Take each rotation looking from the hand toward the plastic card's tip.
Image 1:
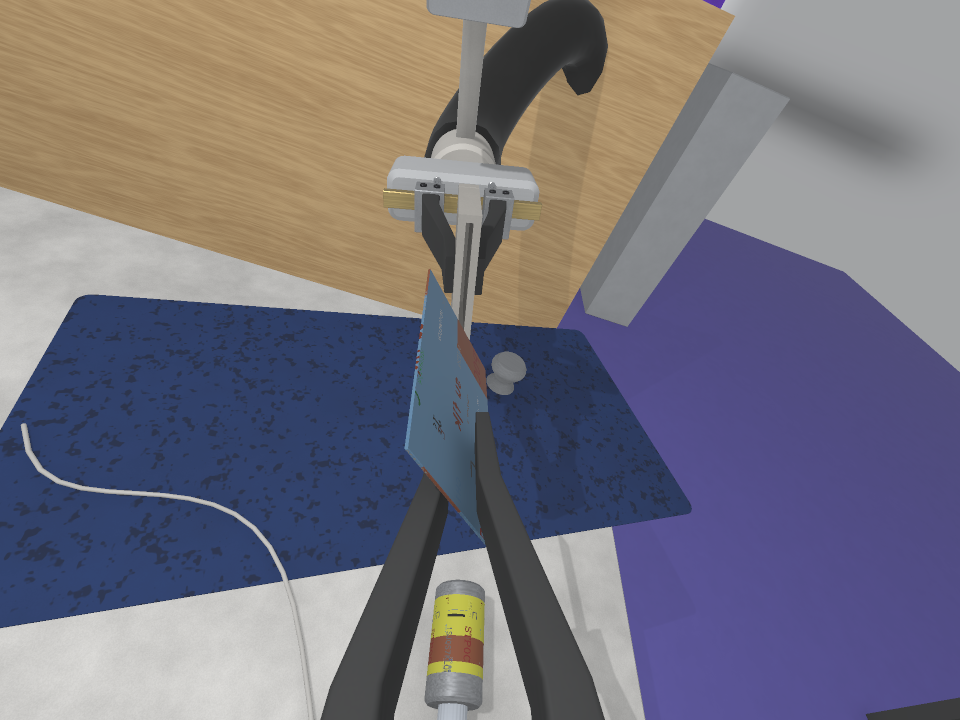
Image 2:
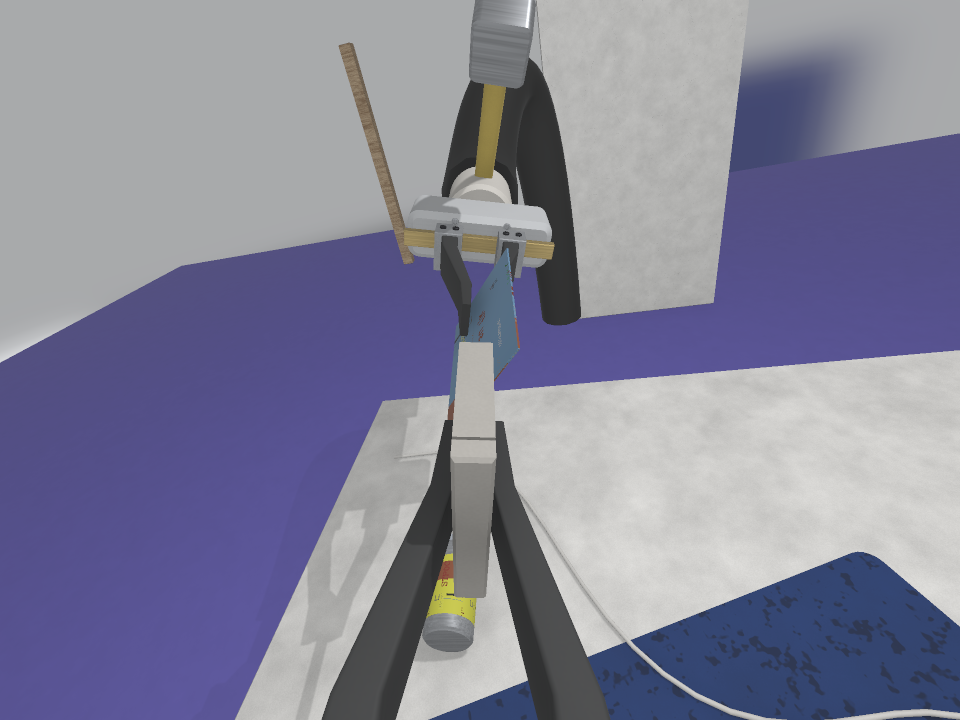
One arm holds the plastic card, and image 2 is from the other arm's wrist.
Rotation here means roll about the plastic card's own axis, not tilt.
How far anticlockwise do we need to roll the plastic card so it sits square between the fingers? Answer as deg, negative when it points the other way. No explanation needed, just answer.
-24.3
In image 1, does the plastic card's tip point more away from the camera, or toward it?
away
